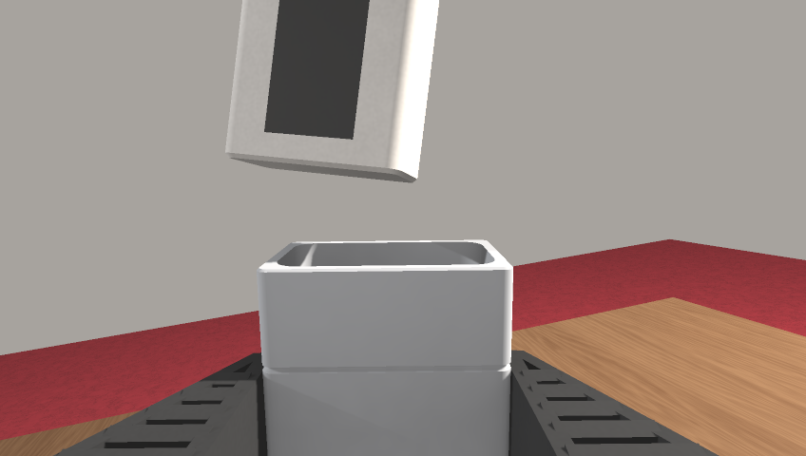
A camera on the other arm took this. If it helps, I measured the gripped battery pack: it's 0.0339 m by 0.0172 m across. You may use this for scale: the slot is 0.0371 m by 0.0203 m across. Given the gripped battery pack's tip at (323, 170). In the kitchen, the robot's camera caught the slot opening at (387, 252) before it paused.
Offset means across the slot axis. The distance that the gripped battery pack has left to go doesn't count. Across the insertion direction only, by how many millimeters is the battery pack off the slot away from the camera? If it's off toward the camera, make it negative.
+7 mm

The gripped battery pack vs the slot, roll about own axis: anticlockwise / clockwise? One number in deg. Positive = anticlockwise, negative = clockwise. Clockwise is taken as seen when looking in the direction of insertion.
-14.1

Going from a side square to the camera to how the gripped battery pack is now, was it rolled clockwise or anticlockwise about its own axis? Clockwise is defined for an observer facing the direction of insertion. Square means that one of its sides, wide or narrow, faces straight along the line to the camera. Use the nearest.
Clockwise

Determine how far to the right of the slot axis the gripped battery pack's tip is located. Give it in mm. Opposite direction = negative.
-11

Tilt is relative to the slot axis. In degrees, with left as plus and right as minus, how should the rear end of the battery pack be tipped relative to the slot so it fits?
+8.4°

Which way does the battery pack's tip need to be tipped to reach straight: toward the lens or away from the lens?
Away from the lens, by 6.8°.

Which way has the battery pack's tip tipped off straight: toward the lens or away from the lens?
Toward the lens, by 6.8°.

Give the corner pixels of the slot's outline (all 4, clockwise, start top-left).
(270, 266), (298, 243), (479, 241), (499, 264)

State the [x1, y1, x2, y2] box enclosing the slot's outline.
[270, 241, 499, 266]

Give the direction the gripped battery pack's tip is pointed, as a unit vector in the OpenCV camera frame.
[-0.12, 0.99, 0.02]

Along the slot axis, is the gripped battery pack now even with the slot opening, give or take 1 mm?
No

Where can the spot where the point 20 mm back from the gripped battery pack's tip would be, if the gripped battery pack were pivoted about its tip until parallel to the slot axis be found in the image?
(319, 61)

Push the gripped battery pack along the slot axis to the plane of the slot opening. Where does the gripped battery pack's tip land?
(326, 247)
